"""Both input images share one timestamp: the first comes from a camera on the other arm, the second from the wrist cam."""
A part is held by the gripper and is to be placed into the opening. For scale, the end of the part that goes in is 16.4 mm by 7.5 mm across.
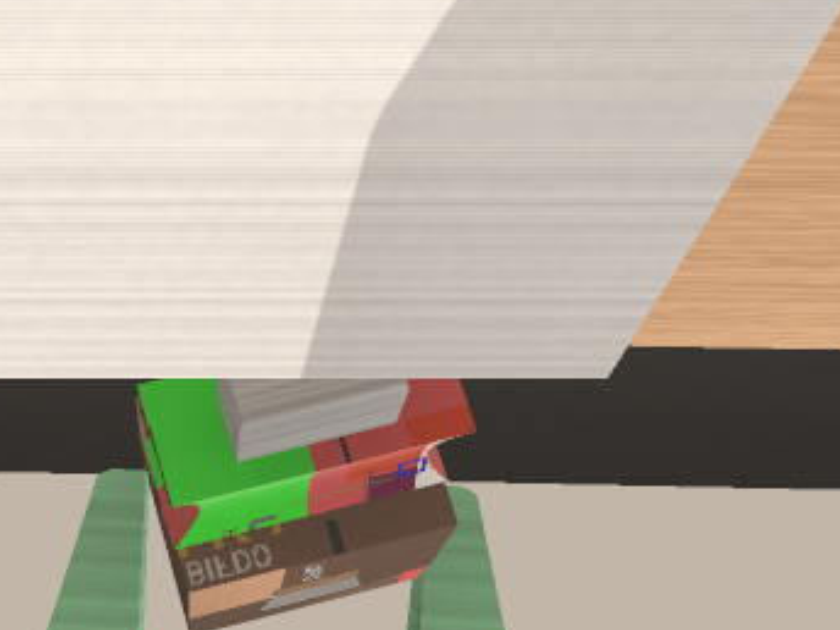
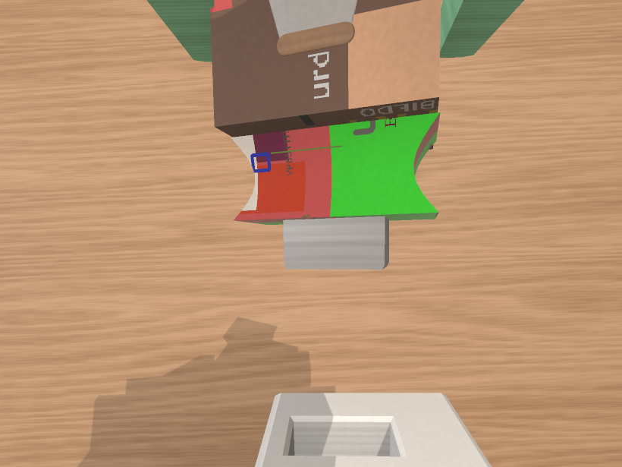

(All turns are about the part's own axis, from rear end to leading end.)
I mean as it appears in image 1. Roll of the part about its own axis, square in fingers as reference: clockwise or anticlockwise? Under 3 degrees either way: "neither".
anticlockwise

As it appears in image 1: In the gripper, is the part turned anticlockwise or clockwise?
anticlockwise
